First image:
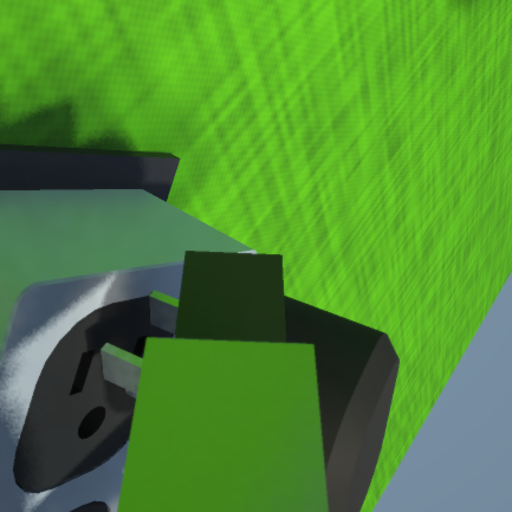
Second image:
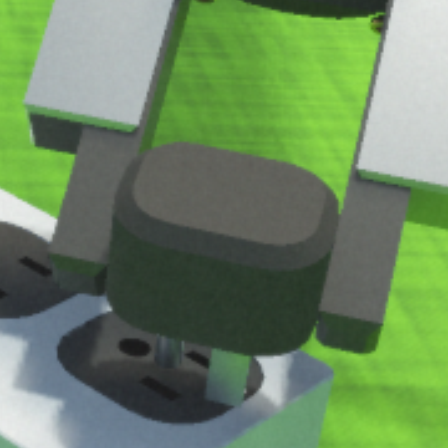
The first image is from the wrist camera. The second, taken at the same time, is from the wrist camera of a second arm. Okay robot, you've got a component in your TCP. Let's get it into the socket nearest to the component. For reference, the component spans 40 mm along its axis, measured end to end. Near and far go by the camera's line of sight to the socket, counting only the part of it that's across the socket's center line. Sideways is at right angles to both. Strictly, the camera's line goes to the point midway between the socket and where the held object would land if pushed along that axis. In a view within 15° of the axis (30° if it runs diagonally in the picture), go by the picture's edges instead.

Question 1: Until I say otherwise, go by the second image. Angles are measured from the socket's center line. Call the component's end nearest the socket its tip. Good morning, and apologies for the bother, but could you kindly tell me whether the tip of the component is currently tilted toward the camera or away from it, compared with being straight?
Away
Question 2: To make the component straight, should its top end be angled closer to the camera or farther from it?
It should be angled farther from the camera.
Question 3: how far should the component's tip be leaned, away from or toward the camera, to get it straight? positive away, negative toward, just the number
-12°
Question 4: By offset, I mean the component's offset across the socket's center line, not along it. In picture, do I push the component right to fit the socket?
No
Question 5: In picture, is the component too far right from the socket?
Yes
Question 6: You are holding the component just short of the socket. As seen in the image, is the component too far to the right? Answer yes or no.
Yes
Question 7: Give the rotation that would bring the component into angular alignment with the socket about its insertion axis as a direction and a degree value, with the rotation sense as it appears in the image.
clockwise 27 deg
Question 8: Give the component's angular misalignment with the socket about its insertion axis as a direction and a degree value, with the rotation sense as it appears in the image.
anticlockwise 27 deg
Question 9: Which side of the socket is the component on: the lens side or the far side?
the lens side
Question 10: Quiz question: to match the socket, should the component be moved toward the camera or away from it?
Away from it
